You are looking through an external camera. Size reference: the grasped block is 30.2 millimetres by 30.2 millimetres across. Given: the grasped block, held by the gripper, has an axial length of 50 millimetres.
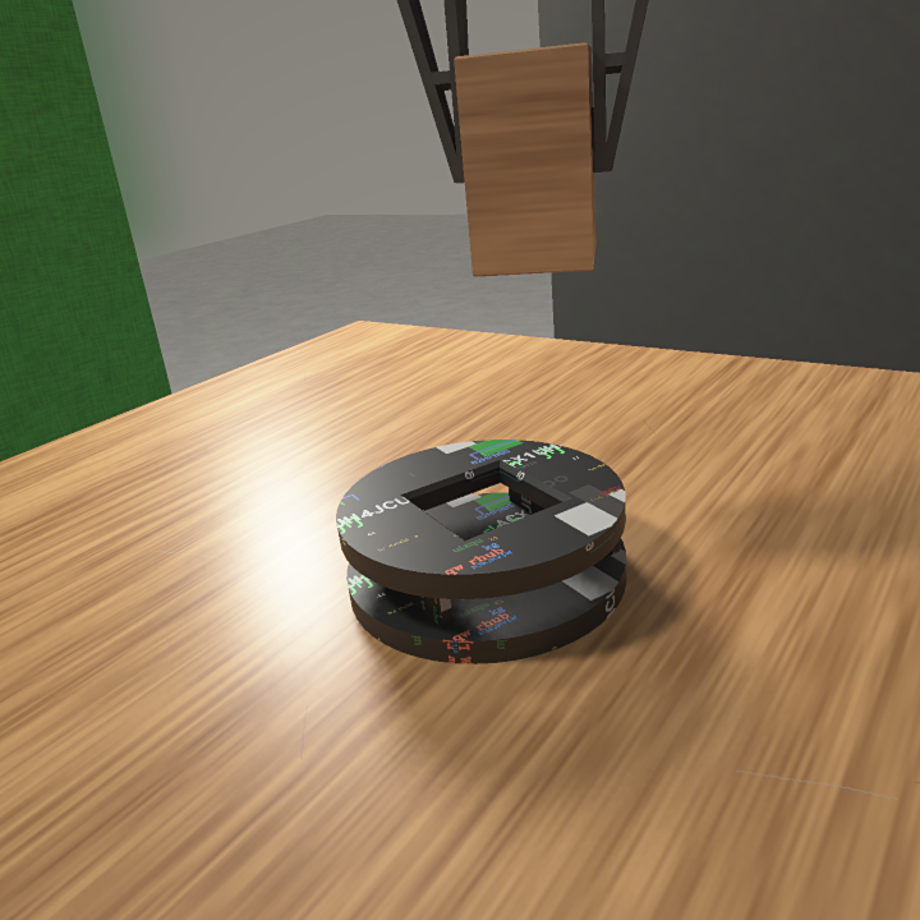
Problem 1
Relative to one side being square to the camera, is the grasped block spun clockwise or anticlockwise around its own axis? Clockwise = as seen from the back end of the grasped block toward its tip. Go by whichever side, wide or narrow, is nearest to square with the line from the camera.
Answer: Clockwise
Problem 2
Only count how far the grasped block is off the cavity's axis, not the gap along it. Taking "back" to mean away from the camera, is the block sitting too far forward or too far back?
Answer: too far back
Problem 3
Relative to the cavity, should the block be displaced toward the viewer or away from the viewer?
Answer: Toward the viewer
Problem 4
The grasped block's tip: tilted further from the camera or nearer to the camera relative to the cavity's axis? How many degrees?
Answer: 1° further
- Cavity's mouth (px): [484, 496]
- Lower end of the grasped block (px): [537, 261]
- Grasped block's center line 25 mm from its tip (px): [532, 162]
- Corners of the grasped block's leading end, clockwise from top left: [490, 253], [594, 247], [591, 270], [474, 276]
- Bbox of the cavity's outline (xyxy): [407, 462, 564, 536]
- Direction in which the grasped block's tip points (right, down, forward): [0.09, 0.90, 0.42]
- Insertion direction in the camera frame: [0.09, 0.91, 0.41]
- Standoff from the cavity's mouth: 63.2 mm
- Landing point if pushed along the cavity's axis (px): [549, 475]
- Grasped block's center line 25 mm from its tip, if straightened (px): [531, 162]
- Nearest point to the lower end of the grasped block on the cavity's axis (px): [463, 276]
